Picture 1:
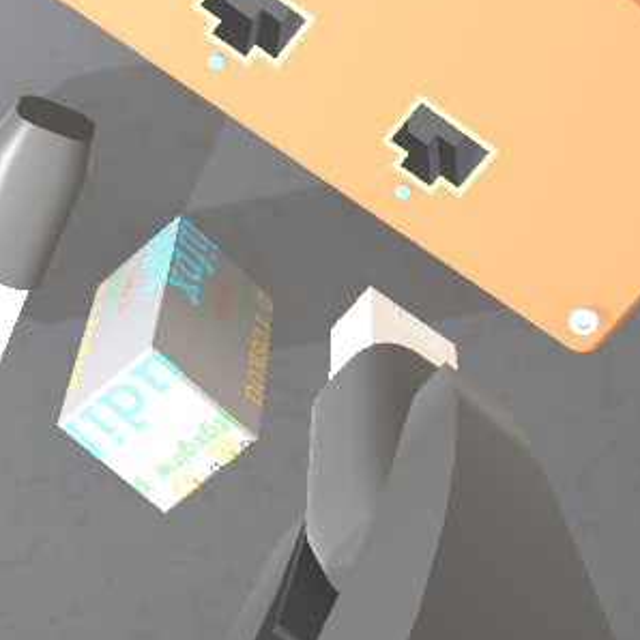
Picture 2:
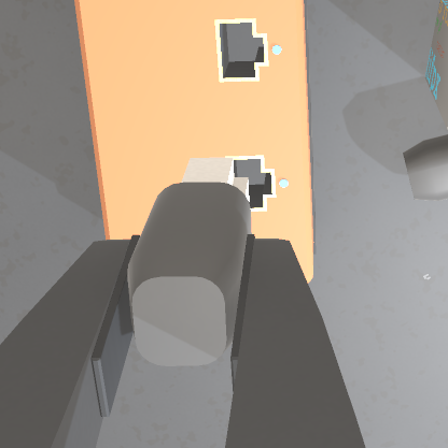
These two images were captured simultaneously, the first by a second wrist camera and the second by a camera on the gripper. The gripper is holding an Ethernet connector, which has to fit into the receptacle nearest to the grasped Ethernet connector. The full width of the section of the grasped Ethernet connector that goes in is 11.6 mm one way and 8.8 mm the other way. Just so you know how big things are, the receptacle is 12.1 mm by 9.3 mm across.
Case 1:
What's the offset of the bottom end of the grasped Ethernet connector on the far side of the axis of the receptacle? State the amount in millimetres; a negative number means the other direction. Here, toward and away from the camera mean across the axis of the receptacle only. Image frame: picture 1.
-4.5

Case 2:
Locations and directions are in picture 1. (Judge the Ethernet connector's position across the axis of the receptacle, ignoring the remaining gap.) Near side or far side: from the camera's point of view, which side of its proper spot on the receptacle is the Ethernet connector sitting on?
Near side
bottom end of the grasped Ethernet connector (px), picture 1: (393, 336)
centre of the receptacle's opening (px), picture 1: (440, 145)
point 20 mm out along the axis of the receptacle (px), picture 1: (444, 205)
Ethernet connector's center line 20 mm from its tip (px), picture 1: (396, 437)
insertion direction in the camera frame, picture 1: [-0.11, -0.47, 0.88]
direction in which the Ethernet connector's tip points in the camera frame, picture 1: [-0.12, -0.49, 0.87]
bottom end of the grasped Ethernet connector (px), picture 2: (213, 192)
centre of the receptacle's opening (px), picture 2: (237, 50)
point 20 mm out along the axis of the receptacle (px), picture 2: (229, 73)
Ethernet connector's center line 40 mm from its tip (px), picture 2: (181, 316)
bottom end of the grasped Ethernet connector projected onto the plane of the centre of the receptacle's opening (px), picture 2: (243, 85)
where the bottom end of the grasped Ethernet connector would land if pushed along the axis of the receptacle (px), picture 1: (390, 117)

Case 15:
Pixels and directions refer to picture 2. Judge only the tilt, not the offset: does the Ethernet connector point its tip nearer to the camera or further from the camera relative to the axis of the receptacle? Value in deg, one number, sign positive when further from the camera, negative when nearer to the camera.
1
